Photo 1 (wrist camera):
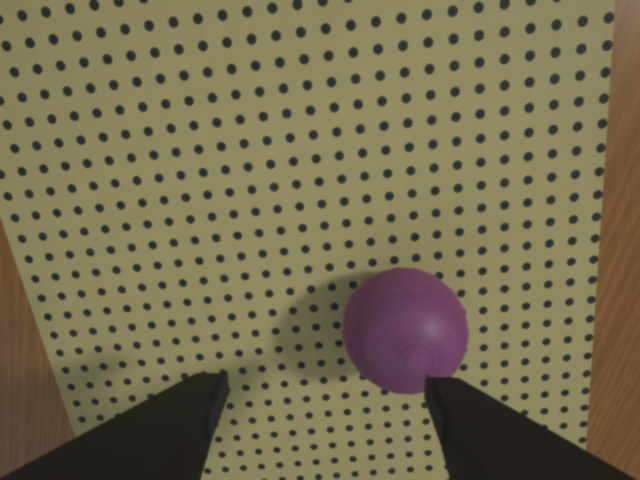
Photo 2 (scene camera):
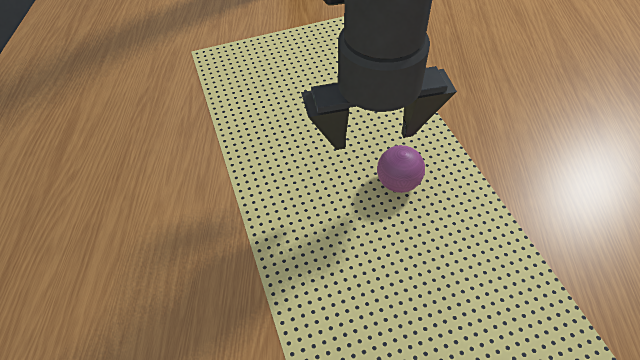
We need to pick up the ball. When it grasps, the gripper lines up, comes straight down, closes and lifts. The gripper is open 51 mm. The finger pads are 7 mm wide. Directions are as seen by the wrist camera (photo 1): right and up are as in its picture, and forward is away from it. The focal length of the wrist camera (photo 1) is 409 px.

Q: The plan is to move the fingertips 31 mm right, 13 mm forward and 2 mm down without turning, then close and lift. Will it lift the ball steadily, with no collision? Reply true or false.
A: false

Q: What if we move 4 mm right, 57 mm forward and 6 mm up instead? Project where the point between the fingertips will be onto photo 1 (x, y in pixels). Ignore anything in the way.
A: [333, 319]

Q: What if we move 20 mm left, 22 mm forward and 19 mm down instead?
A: [261, 419]
